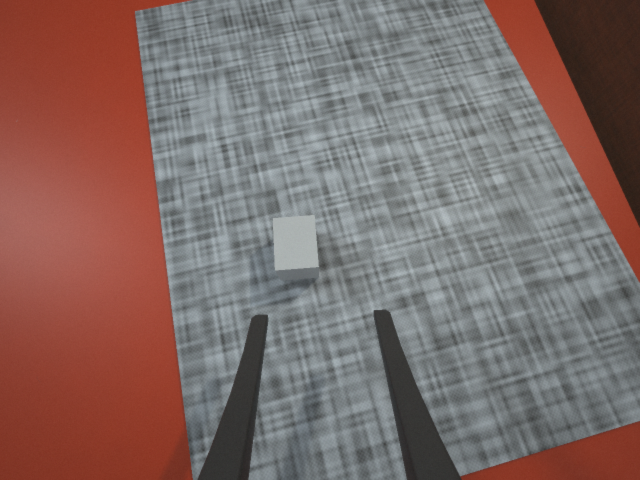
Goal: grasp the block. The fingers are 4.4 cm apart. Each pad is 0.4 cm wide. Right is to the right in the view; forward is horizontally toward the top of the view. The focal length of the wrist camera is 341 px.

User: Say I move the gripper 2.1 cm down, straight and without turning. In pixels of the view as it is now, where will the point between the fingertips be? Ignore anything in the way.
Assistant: (321, 319)

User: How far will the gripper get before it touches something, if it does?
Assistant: All the way
